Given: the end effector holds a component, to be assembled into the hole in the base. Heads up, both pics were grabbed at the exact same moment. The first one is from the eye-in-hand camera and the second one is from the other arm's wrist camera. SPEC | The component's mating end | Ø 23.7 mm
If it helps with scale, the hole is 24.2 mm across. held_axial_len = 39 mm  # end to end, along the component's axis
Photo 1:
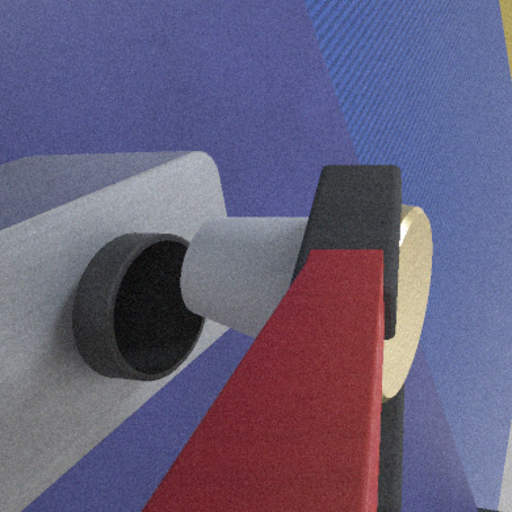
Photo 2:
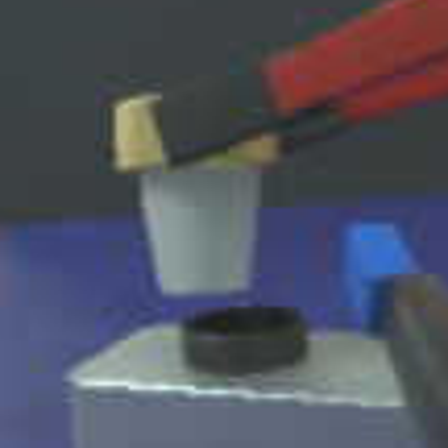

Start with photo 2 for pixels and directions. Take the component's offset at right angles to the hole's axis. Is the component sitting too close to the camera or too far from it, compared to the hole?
Too close
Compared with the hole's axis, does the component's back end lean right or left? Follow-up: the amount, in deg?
Right, 1.6°
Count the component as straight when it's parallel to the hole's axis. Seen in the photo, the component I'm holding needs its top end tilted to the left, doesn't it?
Yes
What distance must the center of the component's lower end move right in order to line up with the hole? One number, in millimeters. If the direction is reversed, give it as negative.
7.2
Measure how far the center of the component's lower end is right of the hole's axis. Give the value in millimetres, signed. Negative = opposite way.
-7.2
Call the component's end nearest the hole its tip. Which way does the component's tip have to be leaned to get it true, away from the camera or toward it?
Away
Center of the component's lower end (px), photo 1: (210,265)
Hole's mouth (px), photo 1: (164,305)
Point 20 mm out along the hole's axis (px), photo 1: (257,311)
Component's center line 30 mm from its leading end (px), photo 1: (361,294)
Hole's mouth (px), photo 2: (242,320)
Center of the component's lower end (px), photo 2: (205,290)
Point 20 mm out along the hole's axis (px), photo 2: (235,226)
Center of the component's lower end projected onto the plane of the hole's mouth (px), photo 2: (208,327)
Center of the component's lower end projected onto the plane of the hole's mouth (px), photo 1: (175,263)
